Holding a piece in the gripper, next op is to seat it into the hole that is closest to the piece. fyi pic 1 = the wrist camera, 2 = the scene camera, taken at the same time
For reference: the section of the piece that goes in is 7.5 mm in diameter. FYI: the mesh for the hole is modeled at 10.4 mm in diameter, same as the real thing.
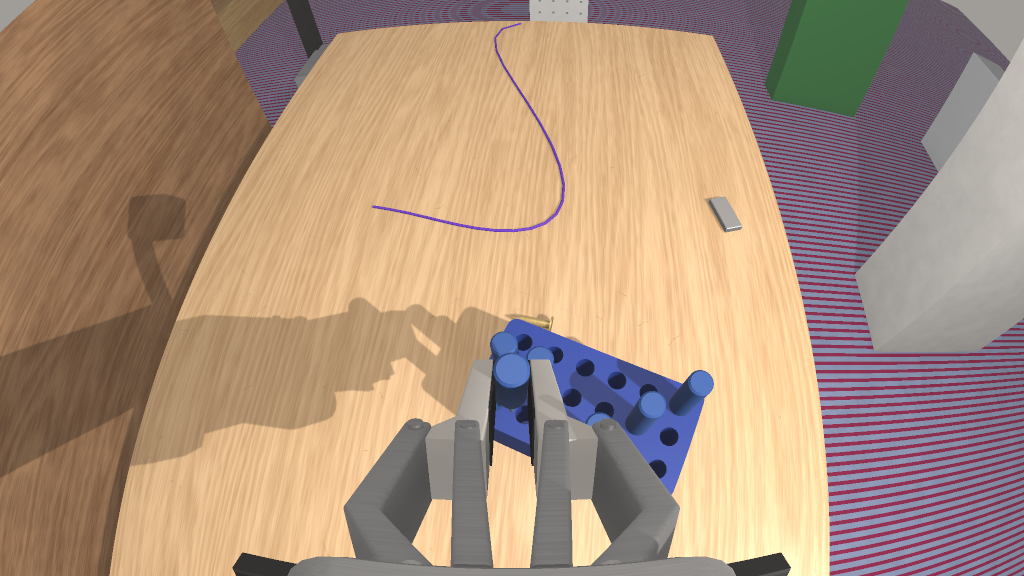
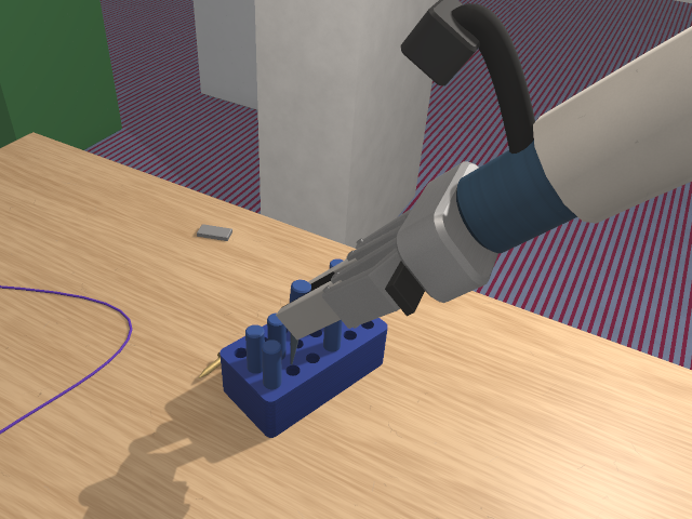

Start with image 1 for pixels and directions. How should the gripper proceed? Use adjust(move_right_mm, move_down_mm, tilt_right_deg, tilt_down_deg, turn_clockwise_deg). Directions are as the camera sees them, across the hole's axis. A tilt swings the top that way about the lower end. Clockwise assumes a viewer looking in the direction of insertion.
adjust(6.2, -1.6, -3, -4, 0)
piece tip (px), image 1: (511, 410)
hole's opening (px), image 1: (524, 414)
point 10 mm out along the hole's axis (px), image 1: (524, 409)
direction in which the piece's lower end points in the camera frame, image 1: [0.00, 0.46, 0.89]
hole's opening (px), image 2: (292, 370)
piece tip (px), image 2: (291, 364)
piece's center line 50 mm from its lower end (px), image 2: (298, 311)
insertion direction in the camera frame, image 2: [-0.05, 0.78, 0.63]
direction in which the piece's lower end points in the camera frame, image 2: [-0.13, 0.79, 0.60]
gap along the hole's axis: 13.8 mm
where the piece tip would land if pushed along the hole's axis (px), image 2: (291, 377)
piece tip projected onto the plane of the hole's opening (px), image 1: (513, 417)
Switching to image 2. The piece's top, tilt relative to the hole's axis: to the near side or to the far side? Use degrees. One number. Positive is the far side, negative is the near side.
+1
